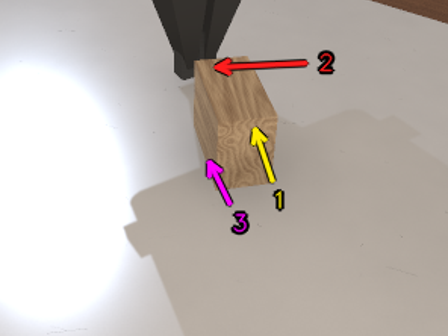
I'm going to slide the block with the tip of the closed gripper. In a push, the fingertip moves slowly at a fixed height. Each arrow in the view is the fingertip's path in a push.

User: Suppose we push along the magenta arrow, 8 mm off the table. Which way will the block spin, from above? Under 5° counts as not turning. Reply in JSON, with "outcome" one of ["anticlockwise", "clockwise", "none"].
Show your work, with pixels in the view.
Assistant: The push goes from [229, 203] to [209, 162].
In the view, it goes mostly up.
The center of mass is at [232, 120]. Projected to the push's height, it's at [230, 139].
The push's line passes left of the center of mass.
Pushing up, left of the center of mass, turns it clockwise.
Answer: {"outcome": "clockwise"}
